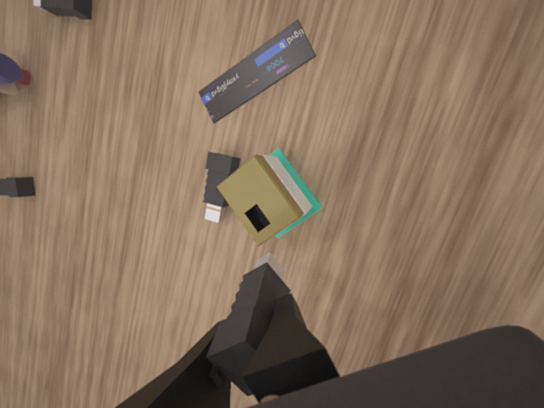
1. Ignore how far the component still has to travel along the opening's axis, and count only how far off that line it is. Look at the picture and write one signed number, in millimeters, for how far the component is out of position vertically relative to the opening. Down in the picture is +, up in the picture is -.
+19 mm
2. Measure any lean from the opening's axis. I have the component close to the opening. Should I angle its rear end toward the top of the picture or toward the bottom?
Top
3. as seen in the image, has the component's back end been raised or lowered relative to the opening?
it's been lowered.
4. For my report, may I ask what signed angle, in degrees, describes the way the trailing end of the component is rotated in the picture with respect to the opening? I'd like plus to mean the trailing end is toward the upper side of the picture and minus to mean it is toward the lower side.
-15°
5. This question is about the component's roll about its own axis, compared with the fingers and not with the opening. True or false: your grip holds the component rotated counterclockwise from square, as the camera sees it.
True
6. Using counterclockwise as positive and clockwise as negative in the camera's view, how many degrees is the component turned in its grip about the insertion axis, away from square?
+11°
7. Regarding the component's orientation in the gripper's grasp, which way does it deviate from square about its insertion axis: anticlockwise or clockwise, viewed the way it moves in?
Anticlockwise
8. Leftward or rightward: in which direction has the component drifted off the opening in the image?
Rightward
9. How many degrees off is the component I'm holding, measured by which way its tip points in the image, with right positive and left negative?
-8°
